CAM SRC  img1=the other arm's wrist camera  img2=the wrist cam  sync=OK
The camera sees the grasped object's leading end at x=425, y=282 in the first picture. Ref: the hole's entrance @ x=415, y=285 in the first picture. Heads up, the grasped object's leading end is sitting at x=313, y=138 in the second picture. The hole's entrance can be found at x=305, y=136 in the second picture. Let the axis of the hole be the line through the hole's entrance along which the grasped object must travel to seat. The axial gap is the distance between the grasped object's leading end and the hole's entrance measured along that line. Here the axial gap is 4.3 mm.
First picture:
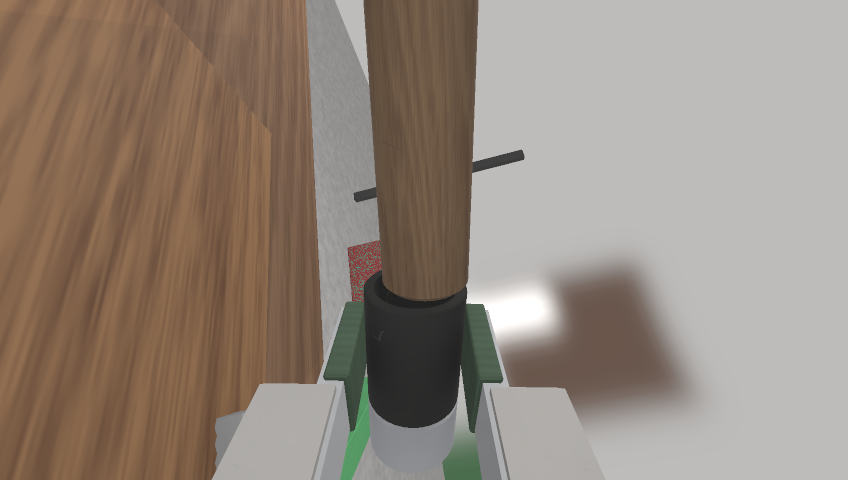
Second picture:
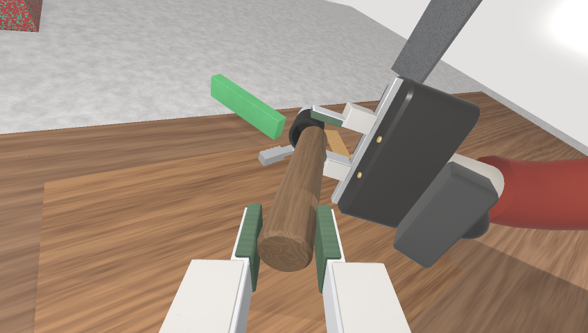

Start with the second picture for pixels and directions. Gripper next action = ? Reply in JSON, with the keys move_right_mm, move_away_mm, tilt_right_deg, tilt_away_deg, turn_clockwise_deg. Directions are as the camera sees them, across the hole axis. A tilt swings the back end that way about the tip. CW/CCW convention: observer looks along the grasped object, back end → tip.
{"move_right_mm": -6.2, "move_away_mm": 1.7, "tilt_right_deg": 1, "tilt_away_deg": -2, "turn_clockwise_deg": 0}
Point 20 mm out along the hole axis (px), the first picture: x=417, y=213
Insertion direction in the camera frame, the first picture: [-0.03, 0.92, 0.38]
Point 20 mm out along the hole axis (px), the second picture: x=303, y=146
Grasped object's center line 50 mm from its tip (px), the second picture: x=305, y=170
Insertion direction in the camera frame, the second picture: [0.15, -0.46, 0.88]
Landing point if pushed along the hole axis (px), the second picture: x=313, y=136
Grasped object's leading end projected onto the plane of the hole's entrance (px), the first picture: x=424, y=297

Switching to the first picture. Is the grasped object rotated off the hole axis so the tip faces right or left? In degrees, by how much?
Right, 3°

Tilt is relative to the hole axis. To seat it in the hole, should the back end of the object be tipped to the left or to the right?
right
